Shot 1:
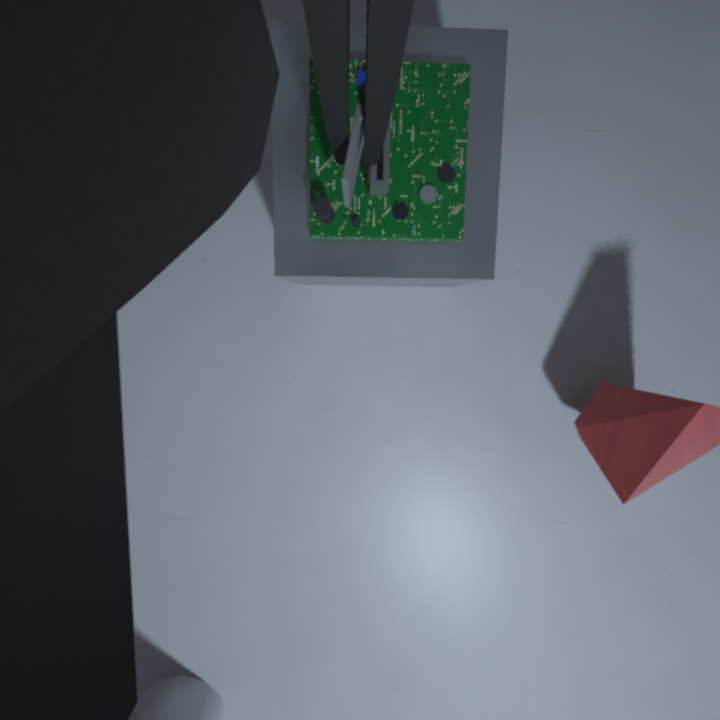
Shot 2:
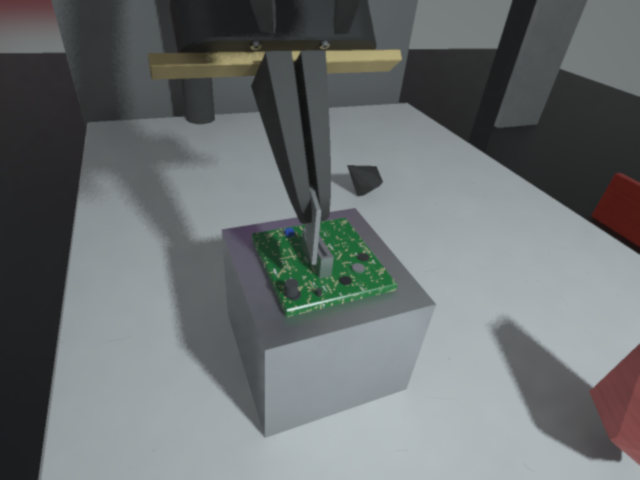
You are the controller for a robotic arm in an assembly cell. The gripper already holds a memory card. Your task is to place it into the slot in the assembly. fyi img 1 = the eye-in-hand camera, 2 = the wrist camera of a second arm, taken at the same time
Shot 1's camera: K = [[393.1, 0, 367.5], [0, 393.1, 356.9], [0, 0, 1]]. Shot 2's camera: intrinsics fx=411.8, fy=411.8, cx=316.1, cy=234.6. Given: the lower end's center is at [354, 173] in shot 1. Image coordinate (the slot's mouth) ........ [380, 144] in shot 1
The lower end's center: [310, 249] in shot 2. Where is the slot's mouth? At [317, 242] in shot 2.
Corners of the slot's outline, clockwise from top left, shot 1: [377, 109], [384, 110], [383, 179], [376, 178]
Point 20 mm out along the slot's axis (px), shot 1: [384, 120]
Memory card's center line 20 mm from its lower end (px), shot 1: [354, 152]
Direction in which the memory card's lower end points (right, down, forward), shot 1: [-0.03, -0.13, 0.99]
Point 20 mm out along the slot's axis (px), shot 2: [320, 212]
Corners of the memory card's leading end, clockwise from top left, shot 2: [304, 236], [308, 236], [316, 264], [311, 264]
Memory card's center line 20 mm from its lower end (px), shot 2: [312, 218]
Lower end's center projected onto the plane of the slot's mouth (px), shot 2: [309, 259]
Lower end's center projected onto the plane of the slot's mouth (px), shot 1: [354, 179]

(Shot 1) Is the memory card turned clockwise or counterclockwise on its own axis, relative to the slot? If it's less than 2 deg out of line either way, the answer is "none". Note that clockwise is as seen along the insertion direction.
Clockwise

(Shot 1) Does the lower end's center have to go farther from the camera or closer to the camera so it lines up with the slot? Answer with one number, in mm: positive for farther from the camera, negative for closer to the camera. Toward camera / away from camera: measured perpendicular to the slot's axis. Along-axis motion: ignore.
13.3

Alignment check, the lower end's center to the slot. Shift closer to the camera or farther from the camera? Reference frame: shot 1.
Farther

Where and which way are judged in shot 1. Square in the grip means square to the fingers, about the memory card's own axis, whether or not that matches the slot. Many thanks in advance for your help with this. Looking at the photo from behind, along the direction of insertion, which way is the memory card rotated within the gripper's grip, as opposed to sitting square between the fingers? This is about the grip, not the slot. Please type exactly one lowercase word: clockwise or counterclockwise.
clockwise
